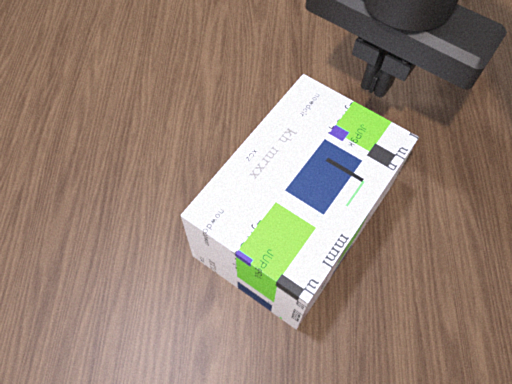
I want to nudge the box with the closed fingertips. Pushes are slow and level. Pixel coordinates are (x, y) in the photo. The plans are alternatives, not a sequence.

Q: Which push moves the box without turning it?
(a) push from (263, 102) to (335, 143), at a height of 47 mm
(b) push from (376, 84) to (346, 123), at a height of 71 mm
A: (b)
